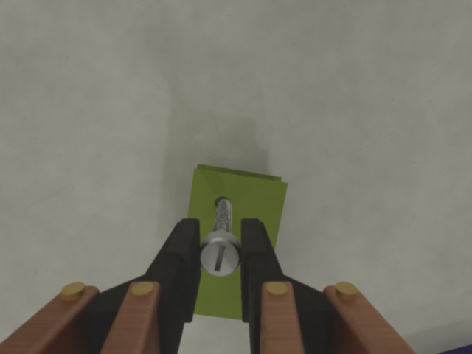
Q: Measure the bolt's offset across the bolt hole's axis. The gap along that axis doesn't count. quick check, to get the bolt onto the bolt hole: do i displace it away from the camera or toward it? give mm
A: away from the camera, 1 mm

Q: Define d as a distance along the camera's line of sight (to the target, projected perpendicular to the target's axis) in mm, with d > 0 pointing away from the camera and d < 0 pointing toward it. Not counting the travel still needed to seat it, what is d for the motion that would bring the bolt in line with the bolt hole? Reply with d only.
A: 1

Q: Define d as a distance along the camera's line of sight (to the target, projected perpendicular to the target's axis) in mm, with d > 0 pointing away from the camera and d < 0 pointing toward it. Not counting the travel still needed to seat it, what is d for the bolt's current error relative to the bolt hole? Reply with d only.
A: -1

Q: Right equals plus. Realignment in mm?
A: -2 mm

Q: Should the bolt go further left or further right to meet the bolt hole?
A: left

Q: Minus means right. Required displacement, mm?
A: 2 mm

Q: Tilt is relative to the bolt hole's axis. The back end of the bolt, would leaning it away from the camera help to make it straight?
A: No
